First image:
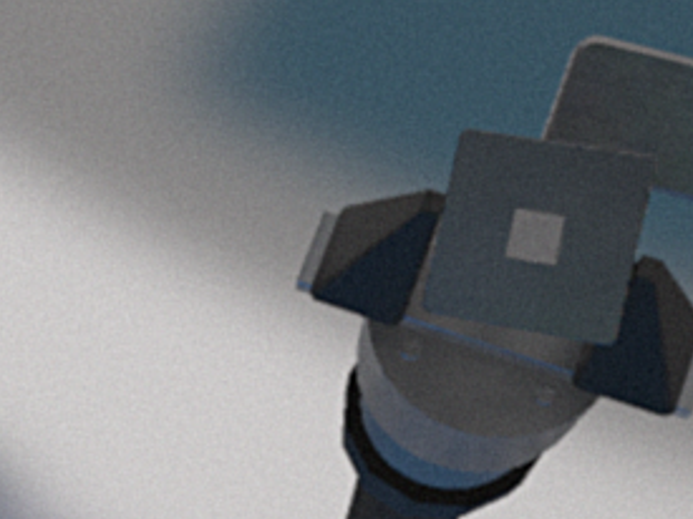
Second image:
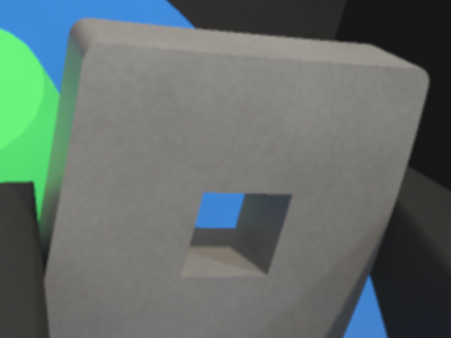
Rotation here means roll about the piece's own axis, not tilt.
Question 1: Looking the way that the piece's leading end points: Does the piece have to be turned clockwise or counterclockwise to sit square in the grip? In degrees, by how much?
8 degrees counterclockwise
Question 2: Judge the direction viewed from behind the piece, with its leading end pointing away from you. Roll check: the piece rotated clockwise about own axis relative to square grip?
yes
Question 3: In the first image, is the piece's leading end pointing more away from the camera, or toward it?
toward
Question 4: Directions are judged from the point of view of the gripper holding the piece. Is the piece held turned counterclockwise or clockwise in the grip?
clockwise
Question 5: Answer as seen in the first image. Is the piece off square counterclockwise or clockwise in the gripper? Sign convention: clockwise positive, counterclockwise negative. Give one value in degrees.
-8
